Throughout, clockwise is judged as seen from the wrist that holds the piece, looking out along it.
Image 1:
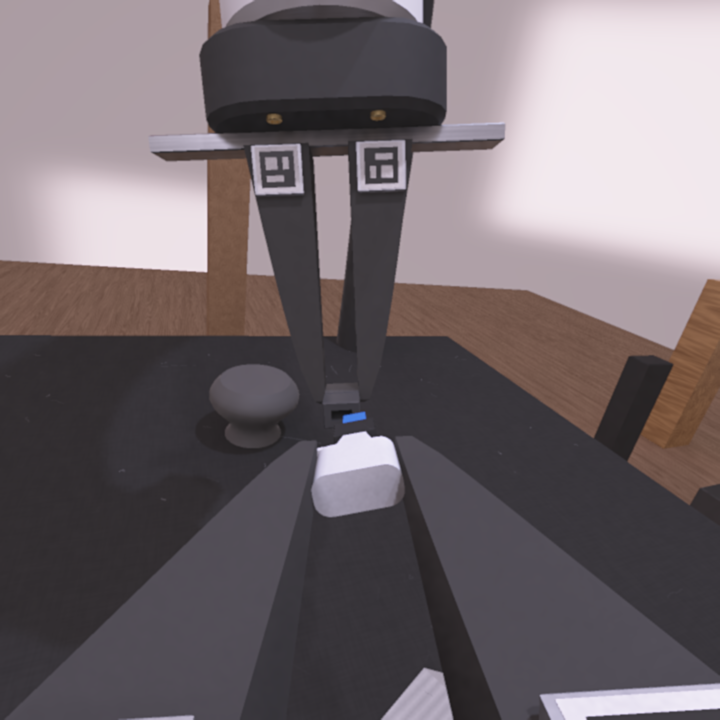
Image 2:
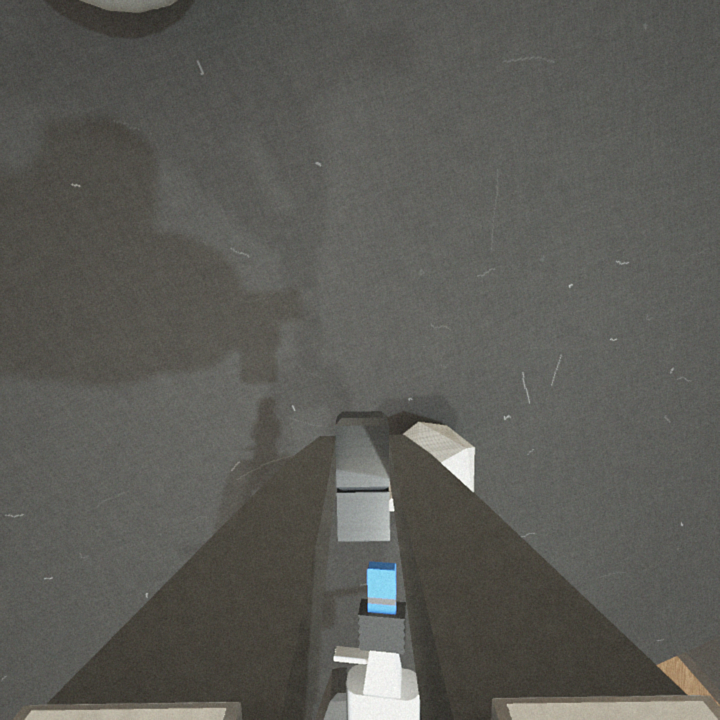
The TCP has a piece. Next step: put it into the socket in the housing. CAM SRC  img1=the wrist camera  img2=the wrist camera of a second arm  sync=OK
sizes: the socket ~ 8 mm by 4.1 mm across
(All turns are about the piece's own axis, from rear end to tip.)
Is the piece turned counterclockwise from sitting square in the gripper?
Yes
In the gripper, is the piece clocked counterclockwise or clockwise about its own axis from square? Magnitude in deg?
8° counterclockwise
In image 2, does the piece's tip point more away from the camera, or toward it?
Toward
